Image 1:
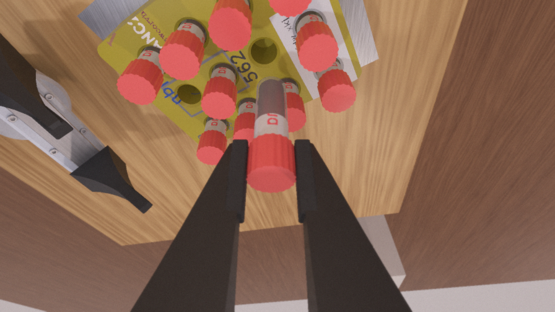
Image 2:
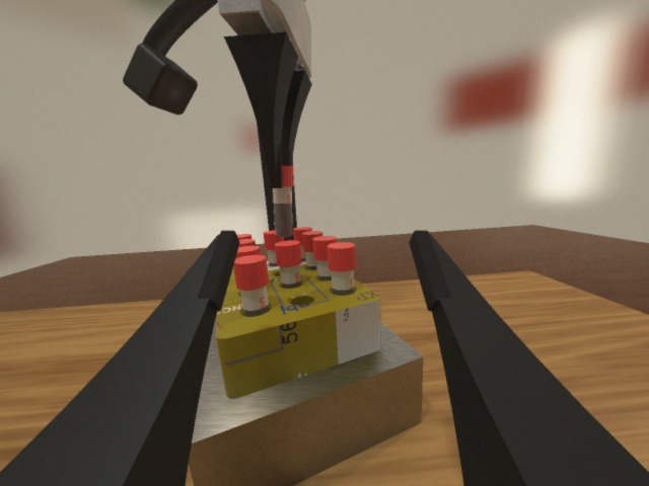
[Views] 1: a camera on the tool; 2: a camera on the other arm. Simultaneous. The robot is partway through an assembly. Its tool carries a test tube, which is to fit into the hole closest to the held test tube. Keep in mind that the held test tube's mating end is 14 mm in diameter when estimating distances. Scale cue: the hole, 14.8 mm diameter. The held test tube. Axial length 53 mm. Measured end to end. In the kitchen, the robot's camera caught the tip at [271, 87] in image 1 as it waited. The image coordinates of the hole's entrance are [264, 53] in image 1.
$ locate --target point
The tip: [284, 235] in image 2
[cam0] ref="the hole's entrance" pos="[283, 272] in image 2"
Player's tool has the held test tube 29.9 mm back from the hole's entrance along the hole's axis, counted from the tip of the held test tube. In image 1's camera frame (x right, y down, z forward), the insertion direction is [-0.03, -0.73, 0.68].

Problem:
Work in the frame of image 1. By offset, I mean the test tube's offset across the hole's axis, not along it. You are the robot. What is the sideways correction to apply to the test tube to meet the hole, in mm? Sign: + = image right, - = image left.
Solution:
-3 mm

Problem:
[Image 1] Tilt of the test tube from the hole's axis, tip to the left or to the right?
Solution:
right

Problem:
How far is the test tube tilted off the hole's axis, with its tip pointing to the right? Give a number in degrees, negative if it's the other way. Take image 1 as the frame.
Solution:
+2

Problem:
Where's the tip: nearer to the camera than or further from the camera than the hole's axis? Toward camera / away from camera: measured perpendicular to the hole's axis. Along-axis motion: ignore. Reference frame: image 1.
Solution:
further

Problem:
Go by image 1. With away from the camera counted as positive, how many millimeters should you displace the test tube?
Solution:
-3 mm

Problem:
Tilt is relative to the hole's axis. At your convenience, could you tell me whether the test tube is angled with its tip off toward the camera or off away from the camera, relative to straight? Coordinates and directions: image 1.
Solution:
Toward

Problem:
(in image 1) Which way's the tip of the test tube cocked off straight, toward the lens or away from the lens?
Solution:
Toward
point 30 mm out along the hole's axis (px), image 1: [264, 82]
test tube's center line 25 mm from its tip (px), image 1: [271, 124]
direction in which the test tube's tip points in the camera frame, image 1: [0.00, -0.78, 0.63]
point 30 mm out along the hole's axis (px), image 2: [279, 236]
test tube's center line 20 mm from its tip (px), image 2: [283, 210]
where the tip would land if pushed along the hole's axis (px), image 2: [287, 271]
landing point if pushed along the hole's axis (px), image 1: [269, 58]

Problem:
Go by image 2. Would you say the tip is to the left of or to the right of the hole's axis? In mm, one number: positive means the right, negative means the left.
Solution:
+4
